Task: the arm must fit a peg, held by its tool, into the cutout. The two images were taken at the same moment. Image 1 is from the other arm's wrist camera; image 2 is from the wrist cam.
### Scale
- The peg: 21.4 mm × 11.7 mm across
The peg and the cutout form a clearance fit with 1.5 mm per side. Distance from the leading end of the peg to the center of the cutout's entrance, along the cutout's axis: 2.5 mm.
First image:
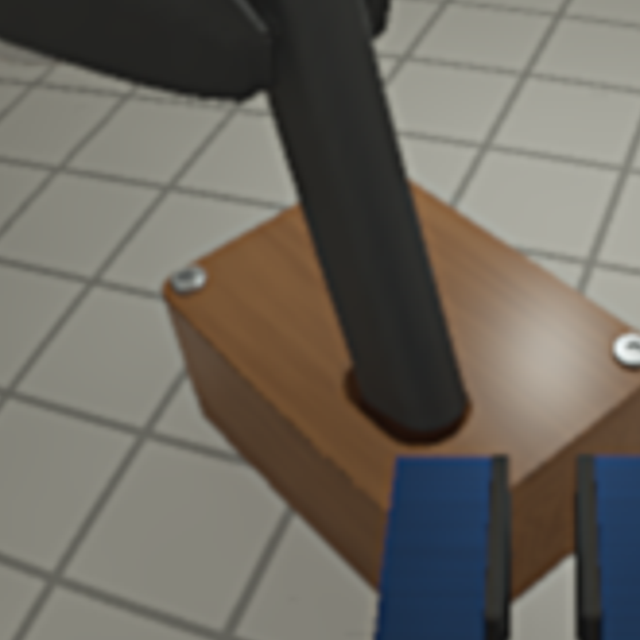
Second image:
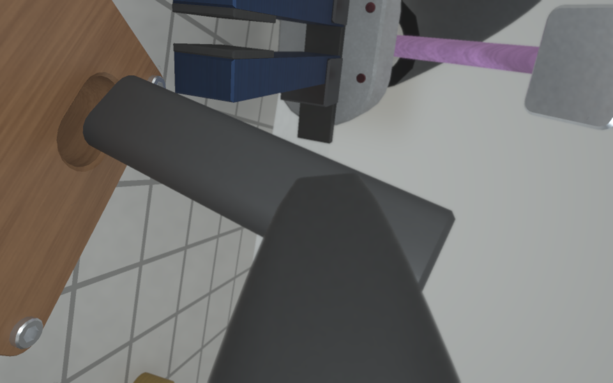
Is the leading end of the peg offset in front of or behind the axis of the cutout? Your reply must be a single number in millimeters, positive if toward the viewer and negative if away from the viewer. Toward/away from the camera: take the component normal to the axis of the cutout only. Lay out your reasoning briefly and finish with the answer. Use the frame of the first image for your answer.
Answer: The first image: tip at (415, 400), cutout at (402, 393)
The second image: tip at (113, 110), cutout at (95, 121)
Let g be the gap along the axis, d the offset away from the first image's camera, and s the offset to the right in the first image
s ≈ 1.9 mm
In the first image it looks -1.4 mm out along the axis: 0.67 g + 0.74 d - 0.01 s = -1.4
In the second image it looks 3.8 mm out along the axis: 0.74 g - 0.6 d - 0.31 s = 3.8
Solving: g = 2.5 mm, d = -4.2 mm
So: +4.2
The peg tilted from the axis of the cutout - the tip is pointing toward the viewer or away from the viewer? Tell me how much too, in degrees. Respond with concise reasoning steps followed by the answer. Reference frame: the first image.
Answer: If it were straight, the peg would be seen about 42° from end-on
It's seen about 54° from end-on
Its back end leans 54 - 42 = 12° away from the viewer, so its tip points toward the viewer
So: toward, 12 degrees
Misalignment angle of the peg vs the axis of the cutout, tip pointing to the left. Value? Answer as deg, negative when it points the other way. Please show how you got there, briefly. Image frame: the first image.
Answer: Tip at (415, 400)
50 mm back along its center line: (331, 118)
If it were straight, that would be at (385, 145)
The difference has a component of 52.2 px to the left
At about 7.41 px/mm, that's 52.2 / 7.41 = 7.0 mm
Its back end leans asin(7.0 / 50) = 8° that way, so its tip points to the right
So: -8
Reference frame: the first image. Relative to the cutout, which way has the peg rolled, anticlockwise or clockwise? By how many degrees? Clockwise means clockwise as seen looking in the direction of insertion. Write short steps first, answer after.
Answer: Across its tip, its midline runs from (393, 415) to (437, 385)
Matched to the cutout, that would run from (393, 415) to (437, 385)
So it's rolled about 0°
So: 0 degrees
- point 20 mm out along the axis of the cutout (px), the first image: (390, 306)
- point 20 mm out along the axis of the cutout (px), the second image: (165, 133)
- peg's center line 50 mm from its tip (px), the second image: (277, 188)
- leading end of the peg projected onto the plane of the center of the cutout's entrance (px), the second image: (105, 109)
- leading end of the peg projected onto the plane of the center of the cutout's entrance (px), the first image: (416, 410)
